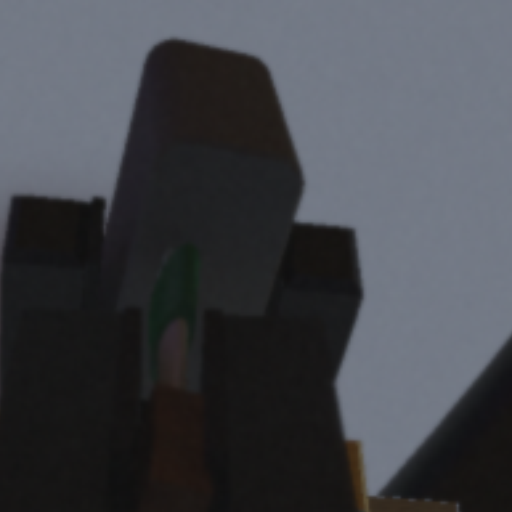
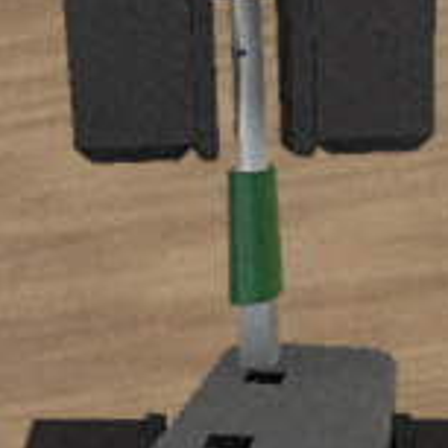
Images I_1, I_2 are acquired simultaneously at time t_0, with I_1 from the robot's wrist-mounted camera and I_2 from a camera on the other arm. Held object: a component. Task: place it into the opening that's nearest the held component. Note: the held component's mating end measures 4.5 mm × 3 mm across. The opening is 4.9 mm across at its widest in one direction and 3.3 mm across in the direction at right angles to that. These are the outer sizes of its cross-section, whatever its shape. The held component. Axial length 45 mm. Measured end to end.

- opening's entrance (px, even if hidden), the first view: (178, 267)
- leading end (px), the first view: (174, 264)
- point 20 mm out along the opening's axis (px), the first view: (188, 364)
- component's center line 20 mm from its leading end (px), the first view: (172, 358)
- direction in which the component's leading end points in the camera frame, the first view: [0.02, -0.53, 0.85]
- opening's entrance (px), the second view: (264, 377)
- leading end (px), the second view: (259, 364)
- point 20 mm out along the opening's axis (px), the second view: (271, 148)
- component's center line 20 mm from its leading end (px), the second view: (250, 136)
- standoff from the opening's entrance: 1 mm
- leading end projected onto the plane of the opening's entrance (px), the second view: (259, 374)
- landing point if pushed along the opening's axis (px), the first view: (174, 259)
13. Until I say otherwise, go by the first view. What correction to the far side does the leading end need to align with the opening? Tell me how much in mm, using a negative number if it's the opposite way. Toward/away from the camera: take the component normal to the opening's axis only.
1
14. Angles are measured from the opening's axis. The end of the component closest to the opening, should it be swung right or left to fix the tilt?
It should be swung left.
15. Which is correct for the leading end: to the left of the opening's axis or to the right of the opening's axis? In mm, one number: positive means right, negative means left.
0
